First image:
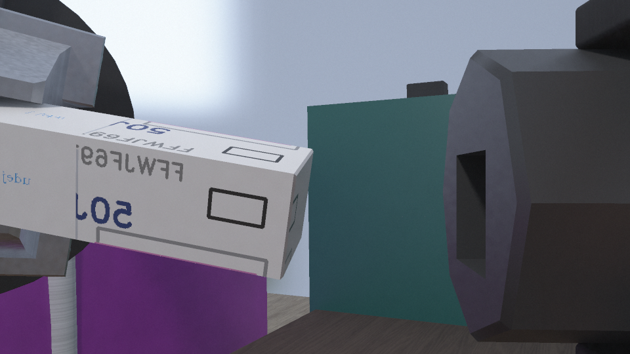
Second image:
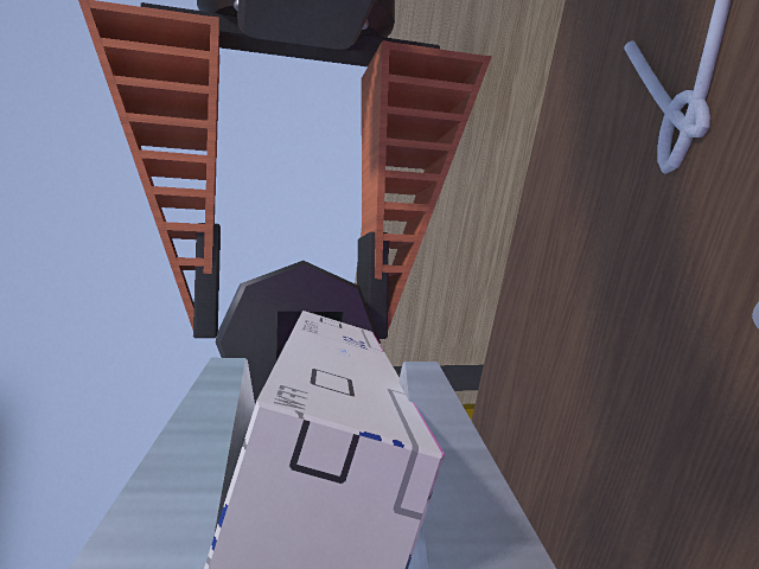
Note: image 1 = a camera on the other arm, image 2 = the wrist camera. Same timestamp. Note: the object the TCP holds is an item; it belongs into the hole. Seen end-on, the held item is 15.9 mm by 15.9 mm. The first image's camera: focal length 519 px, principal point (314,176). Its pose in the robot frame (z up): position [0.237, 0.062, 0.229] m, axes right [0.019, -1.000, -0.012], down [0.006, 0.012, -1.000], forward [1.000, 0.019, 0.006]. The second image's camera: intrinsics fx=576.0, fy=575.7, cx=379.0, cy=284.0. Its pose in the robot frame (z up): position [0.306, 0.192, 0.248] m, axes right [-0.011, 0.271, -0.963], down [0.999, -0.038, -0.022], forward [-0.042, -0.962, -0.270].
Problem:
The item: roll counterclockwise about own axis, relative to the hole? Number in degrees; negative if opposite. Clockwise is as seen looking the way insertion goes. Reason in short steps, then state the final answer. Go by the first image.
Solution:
Across its tip, its midline runs from (292,257) to (306,160)
Matched to the hole, that would run from (290,261) to (308,159)
So it's rolled about 16° clockwise
Answer: -16
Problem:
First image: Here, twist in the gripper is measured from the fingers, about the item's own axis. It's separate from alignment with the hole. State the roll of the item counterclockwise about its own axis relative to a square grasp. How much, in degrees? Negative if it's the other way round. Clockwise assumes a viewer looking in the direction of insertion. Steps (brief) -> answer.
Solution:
Across its tip, its midline runs from (292,257) to (306,160)
Square in the fingers, that would run from (290,261) to (308,159)
So it's rolled about 16° clockwise
Answer: -16
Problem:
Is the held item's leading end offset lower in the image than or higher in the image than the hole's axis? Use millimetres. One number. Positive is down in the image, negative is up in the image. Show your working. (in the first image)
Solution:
Tip at (299,210), hole at (469,210)
Gap along the axis ≈ 25.7 mm
Pushed straight in, it lands at (469,210)
Its miss has a component of 0.5 px down in the image
Scale that way ≈ 6.66 px/mm
Offset = 0.5 / 6.66 = 0.1 mm
Answer: +0.1
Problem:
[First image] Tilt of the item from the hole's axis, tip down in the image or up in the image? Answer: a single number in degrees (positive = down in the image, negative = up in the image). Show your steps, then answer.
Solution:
Tip at (299,210)
30 mm back along its center line: (114,176)
If it were straight, that would be at (107,209)
The difference has a component of 33.4 px up in the image
At about 6.35 px/mm, that's 33.4 / 6.35 = 5.3 mm
Its rear end leans asin(5.3 / 30) = 10° that way, so its tip points down in the image
Answer: +10
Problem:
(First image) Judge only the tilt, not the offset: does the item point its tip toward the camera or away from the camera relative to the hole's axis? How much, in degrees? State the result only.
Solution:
Toward, 3°
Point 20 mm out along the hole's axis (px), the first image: (336,209)
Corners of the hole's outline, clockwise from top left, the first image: (456,155), (485,149), (485,279), (456,258)
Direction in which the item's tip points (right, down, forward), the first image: [0.98, 0.17, -0.10]
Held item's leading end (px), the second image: (326,355)
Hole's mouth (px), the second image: (310,344)
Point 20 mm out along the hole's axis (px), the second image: (322,352)
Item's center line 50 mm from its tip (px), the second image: (325,417)
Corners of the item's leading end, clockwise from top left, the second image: (303,310), (372,331), (350,399), (281,379)
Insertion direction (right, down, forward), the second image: [-0.26, 0.01, 0.97]
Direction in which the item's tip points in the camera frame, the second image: [-0.09, -0.04, 1.00]
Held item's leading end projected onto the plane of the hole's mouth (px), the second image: (310,344)
